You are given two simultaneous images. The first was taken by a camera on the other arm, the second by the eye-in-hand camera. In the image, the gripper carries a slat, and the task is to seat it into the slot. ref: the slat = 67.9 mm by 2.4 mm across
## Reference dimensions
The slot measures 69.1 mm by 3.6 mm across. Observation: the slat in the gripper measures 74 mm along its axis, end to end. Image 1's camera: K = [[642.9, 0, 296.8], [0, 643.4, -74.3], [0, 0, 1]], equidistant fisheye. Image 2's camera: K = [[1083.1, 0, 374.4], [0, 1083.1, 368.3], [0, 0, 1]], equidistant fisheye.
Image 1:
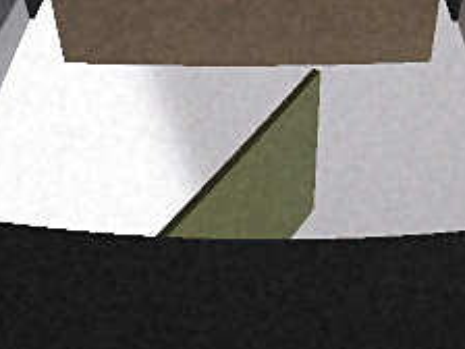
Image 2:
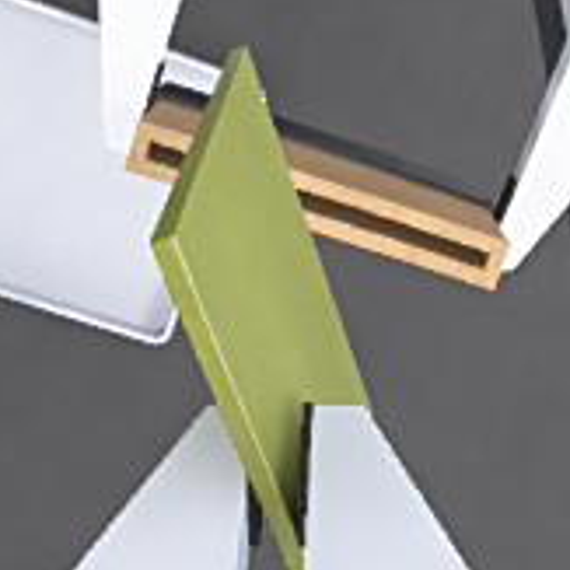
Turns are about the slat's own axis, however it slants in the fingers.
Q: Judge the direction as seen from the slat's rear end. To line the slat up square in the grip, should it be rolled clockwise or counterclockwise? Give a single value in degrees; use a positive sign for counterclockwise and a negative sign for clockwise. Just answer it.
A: -16.8
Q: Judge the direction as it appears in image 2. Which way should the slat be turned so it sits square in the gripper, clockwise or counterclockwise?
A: Clockwise
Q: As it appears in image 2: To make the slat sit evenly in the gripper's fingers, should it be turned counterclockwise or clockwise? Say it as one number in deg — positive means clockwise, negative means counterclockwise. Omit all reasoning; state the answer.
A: 16.8
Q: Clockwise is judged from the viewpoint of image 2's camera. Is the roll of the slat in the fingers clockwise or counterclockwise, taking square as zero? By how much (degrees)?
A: 16.8 degrees counterclockwise
